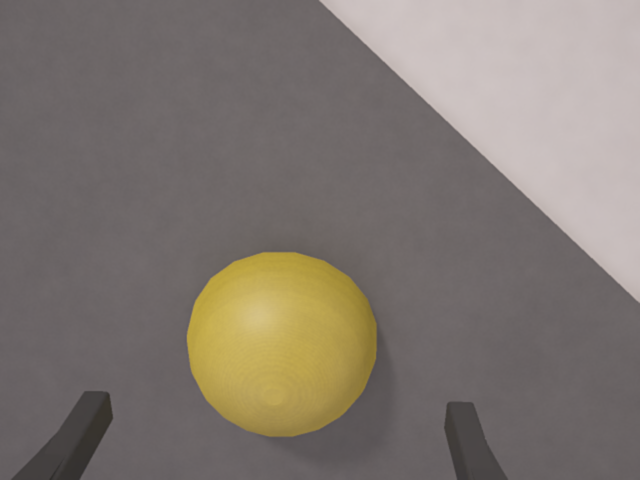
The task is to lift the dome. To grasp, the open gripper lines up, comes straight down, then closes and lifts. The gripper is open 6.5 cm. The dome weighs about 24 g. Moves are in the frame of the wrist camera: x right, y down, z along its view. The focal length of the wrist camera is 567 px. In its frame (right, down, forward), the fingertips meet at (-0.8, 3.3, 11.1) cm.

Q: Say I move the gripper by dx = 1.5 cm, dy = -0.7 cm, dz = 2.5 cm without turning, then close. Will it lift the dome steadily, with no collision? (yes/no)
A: no

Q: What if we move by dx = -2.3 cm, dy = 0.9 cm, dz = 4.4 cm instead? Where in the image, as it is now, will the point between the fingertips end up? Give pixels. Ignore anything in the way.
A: (203, 394)

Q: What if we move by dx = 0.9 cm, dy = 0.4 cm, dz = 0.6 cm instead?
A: (321, 421)

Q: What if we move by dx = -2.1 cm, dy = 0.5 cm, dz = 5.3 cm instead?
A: (219, 372)

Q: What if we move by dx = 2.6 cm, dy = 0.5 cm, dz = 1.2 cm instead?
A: (403, 414)

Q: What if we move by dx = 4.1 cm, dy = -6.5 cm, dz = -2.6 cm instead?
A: (537, 24)

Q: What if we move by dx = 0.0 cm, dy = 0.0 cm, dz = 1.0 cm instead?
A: (281, 395)

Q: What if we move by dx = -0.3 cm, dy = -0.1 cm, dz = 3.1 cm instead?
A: (276, 366)
